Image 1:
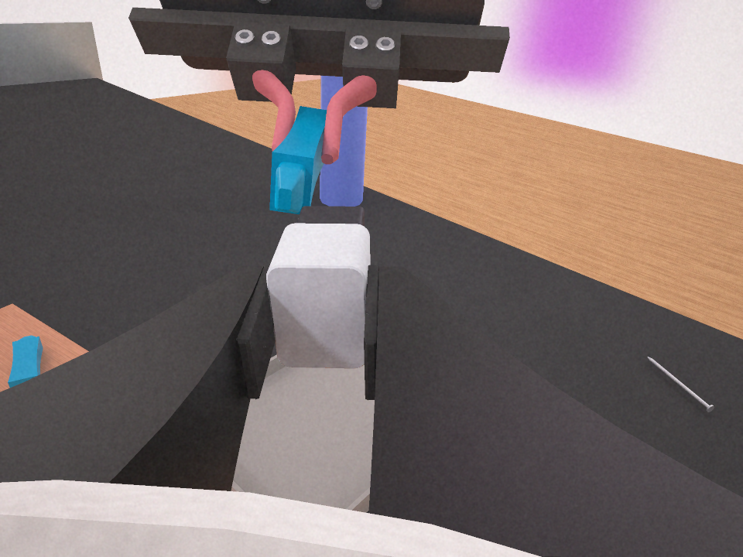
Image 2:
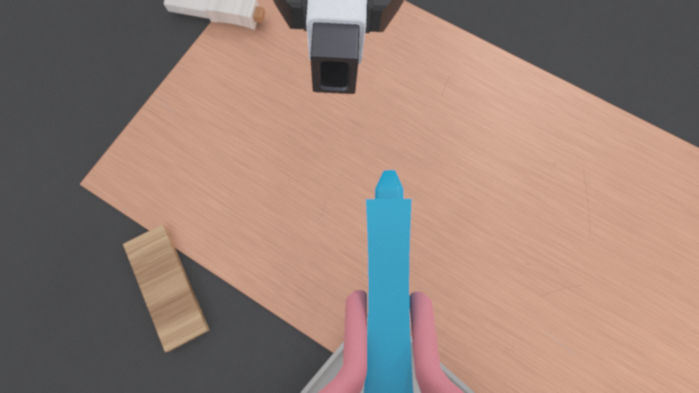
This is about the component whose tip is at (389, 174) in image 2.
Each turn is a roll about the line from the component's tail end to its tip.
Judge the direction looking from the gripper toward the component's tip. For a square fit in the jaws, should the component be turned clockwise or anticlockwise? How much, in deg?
Clockwise, 6°
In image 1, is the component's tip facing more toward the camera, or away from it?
Toward
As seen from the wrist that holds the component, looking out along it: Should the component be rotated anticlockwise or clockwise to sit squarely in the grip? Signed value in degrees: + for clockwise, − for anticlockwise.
6
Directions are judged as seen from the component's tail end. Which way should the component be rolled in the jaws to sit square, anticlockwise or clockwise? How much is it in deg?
Clockwise, 6°
